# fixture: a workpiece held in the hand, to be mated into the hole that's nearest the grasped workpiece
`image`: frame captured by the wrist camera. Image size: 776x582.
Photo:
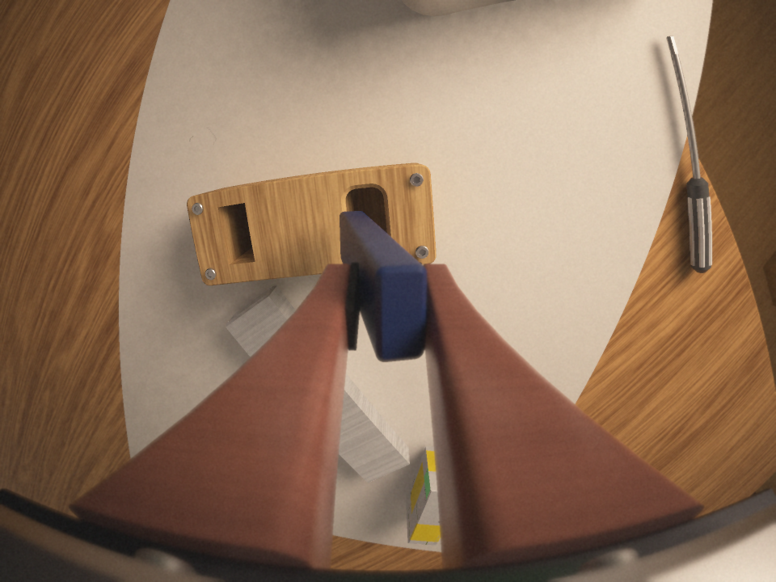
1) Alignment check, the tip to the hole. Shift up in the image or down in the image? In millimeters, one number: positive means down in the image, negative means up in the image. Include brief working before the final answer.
Tip at [352, 235], hole at [366, 218]
Gap along the axis ≈ 12.9 mm
Pushed straight in, it lands at [355, 228]
Its miss has a component of 10.1 px down in the image
Scale that way ≈ 2.59 px/mm
Offset = 10.1 / 2.59 = 3.9 mm
So: -3.9
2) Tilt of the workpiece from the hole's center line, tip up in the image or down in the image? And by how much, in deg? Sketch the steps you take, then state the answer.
Tip at [352, 235]
50 mm back along its center line: [376, 274]
If it were straight, that would be at [333, 280]
The difference has a component of 4.3 px up in the image
At about 4.17 px/mm, that's 4.3 / 4.17 = 1.0 mm
Its rear end leans asin(1.0 / 50) = 1° that way, so its tip points down in the image
So: 1° down
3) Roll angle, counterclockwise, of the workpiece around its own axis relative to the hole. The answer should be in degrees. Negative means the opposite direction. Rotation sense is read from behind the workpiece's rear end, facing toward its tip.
-5
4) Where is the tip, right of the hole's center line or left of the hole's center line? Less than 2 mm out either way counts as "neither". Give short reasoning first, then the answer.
Tip at [352, 235], hole at [366, 218]
Gap along the axis ≈ 12.9 mm
Pushed straight in, it lands at [355, 228]
Its miss has a component of 11.2 px left
Scale that way ≈ 2.64 px/mm
Offset = 11.2 / 2.64 = 4.2 mm
So: Left
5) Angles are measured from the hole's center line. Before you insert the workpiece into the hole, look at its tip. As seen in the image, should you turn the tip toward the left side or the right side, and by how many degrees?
The right side, 11 degrees
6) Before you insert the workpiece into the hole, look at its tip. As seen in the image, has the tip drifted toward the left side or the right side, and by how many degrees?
The left side, 11 degrees
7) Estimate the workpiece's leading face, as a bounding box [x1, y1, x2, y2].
[341, 213, 362, 258]
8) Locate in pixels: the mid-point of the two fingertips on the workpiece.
[386, 282]
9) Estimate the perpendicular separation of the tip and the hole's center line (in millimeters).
5.8
